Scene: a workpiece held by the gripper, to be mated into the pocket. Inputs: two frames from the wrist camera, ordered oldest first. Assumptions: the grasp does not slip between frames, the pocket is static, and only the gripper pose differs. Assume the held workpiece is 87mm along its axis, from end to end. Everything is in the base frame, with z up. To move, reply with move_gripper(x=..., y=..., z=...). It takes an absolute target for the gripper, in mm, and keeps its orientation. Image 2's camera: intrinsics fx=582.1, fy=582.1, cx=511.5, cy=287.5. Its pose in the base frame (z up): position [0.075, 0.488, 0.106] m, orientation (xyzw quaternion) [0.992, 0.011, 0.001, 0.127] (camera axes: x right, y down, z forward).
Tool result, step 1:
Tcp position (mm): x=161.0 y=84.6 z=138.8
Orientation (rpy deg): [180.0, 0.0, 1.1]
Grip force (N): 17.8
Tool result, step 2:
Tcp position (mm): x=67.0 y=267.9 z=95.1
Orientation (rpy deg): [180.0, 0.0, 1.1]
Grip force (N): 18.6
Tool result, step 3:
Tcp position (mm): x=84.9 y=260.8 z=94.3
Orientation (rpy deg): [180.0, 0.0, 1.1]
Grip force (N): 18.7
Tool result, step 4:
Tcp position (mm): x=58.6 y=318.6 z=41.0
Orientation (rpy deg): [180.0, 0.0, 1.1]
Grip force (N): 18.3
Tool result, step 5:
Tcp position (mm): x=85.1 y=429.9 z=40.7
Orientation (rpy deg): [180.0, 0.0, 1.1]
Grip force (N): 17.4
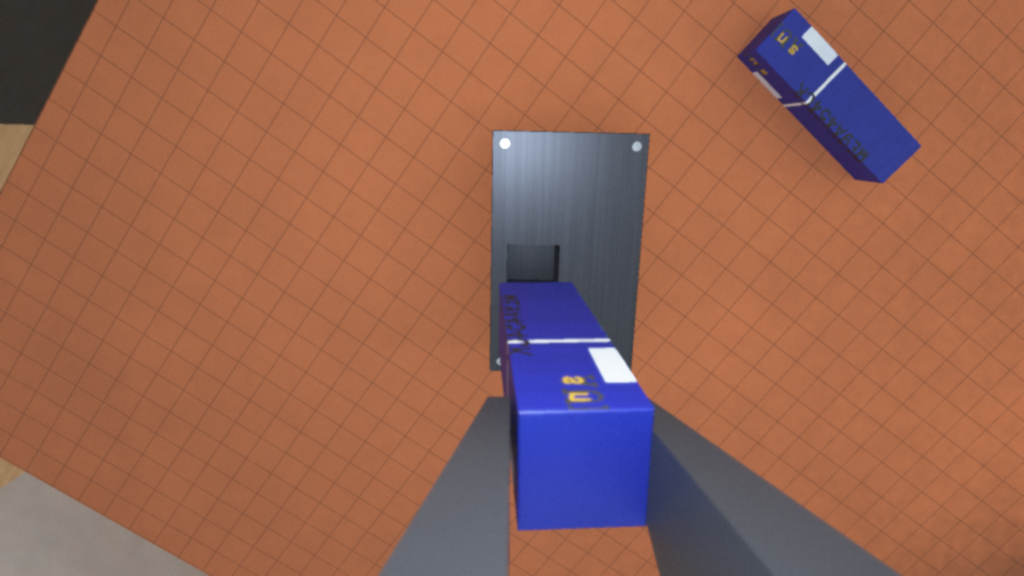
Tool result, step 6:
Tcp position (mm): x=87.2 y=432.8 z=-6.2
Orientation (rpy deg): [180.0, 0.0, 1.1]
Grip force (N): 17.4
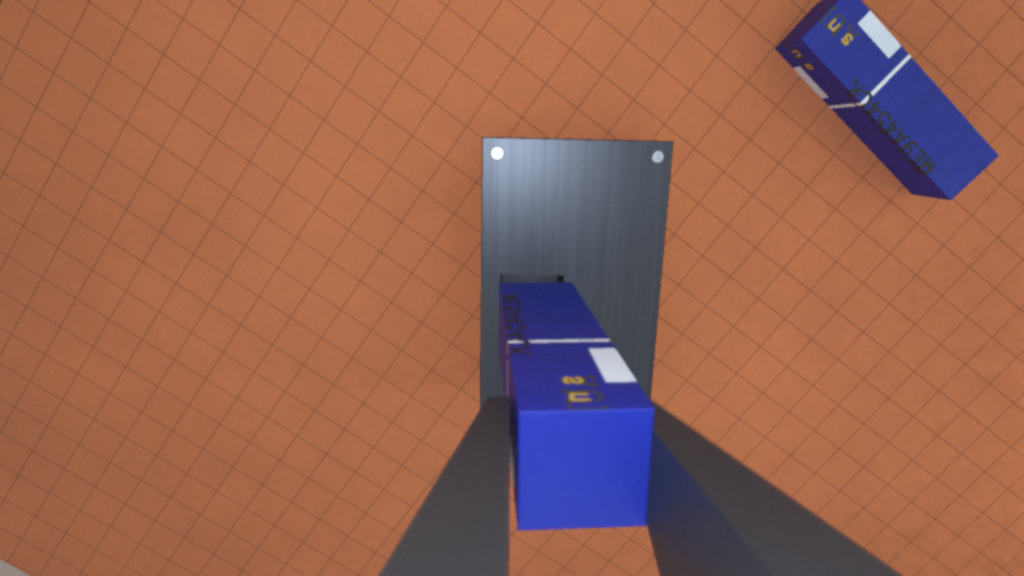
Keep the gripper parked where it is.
move_gripper(x=87.2, y=432.8, z=-6.2)
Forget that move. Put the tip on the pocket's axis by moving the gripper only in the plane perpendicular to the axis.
move_gripper(x=87.4, y=425.5, z=-6.2)
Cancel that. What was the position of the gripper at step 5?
x=85.1 y=429.9 z=40.7
